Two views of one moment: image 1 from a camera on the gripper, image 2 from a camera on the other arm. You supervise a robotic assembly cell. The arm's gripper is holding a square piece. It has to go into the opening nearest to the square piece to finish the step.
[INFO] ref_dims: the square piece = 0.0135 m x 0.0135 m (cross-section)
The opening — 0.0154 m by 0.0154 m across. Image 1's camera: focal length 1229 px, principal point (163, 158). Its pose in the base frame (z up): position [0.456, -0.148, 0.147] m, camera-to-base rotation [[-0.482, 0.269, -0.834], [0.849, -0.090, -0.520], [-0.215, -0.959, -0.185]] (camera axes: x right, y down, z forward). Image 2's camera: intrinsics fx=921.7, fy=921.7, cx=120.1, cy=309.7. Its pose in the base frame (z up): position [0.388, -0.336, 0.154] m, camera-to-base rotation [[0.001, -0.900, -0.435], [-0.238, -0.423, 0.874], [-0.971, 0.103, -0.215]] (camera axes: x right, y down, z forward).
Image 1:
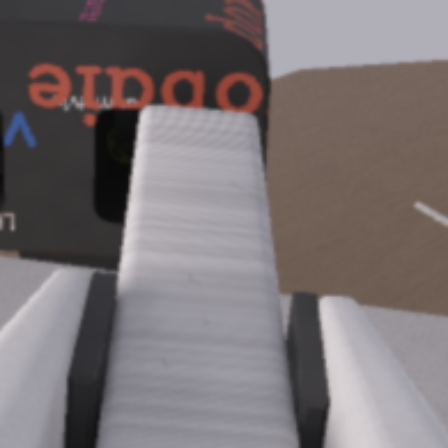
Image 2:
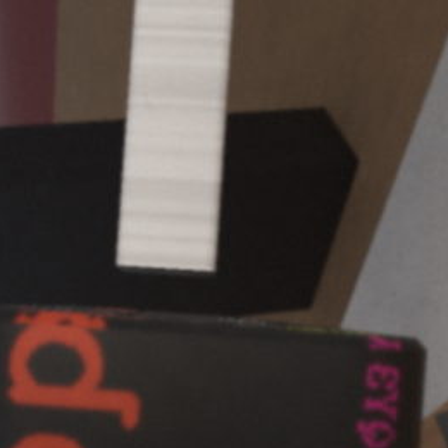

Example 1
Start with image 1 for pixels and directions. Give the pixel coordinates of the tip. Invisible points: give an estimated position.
(194, 163)
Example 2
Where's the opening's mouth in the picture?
(156, 168)
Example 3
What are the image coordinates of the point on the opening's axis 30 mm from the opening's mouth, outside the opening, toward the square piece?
(137, 281)
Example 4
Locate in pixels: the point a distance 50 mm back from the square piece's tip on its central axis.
(192, 399)
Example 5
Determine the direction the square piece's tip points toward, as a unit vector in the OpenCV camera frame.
[0.03, -0.37, 0.93]
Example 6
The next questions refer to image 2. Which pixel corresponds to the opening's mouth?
(188, 314)
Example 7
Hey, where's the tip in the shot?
(167, 271)
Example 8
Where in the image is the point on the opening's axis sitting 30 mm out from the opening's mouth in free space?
(204, 97)
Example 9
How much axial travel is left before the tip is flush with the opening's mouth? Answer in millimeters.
6 mm
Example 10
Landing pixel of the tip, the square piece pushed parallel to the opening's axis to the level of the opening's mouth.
(164, 312)
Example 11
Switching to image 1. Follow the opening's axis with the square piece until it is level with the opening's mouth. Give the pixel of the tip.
(196, 144)
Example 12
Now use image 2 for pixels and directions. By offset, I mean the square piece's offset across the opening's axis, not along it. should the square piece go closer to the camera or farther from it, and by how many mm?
closer to the camera, 5 mm
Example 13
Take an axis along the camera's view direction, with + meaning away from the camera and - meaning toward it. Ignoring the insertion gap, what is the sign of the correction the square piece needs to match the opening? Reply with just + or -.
-
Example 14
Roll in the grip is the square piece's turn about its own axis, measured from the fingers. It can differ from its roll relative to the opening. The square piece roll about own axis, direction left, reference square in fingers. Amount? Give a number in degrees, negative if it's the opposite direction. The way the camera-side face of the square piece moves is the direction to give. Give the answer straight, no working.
0.0
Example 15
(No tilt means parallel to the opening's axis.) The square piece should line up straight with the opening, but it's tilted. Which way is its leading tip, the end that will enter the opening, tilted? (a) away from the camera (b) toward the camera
b
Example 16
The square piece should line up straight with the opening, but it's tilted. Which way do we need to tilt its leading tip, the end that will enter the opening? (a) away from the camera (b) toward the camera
a
